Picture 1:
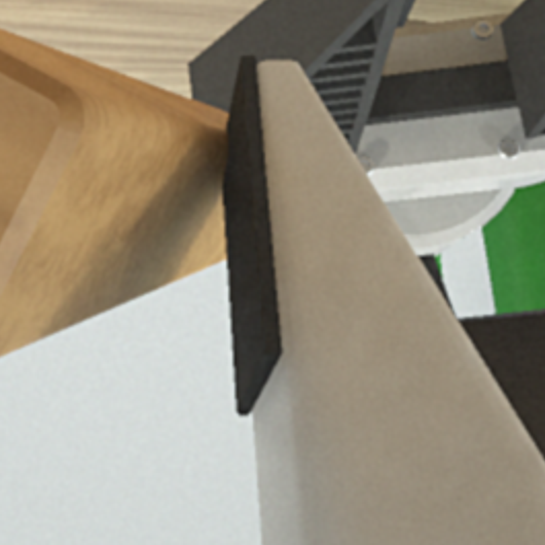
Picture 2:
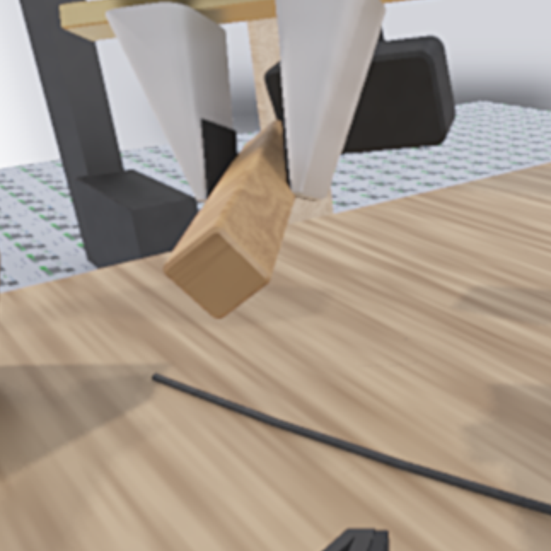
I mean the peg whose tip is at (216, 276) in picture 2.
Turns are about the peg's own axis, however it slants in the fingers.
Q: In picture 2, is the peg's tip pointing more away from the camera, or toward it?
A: toward
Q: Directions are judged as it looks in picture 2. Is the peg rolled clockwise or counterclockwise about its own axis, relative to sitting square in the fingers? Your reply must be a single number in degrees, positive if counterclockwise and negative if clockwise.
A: 28
